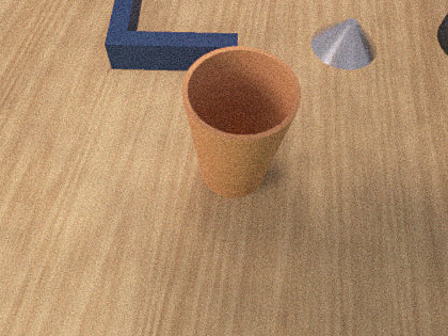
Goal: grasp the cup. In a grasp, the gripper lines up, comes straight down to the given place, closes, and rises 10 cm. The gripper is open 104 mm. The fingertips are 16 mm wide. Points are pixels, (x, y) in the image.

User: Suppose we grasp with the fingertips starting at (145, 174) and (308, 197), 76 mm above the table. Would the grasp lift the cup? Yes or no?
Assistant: No
